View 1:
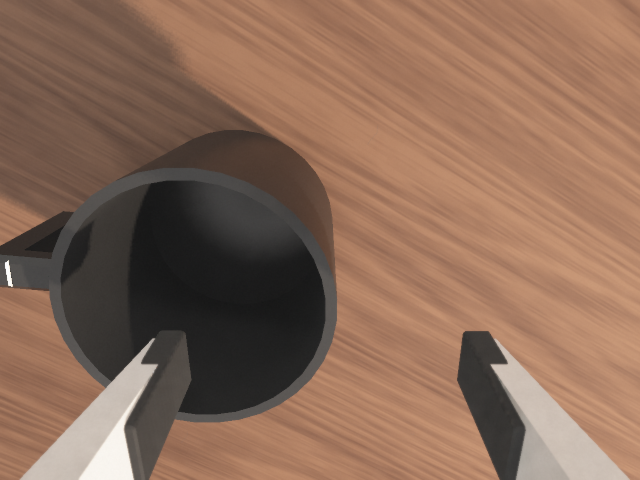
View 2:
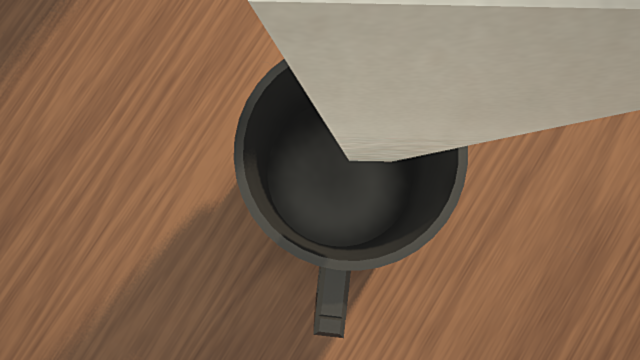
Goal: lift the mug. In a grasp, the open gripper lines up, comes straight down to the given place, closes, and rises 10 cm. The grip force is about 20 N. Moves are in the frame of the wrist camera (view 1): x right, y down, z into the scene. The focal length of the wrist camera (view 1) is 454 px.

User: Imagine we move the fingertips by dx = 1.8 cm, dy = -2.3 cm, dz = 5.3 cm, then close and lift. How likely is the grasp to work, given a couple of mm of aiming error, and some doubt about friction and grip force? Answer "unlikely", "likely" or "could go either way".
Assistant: likely

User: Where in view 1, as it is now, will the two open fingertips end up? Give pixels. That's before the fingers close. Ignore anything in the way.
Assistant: (272, 263) and (462, 263)

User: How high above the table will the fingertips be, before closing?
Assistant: 4.1 cm

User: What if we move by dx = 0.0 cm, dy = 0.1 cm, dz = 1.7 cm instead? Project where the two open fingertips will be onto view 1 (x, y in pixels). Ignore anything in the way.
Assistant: (204, 346) and (442, 346)

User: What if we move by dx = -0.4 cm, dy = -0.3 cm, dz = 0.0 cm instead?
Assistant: (174, 343) and (445, 344)

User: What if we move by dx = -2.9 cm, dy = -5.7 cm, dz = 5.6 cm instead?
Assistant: (155, 177) and (342, 177)

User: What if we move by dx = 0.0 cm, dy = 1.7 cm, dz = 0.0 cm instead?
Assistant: (189, 419) and (459, 420)
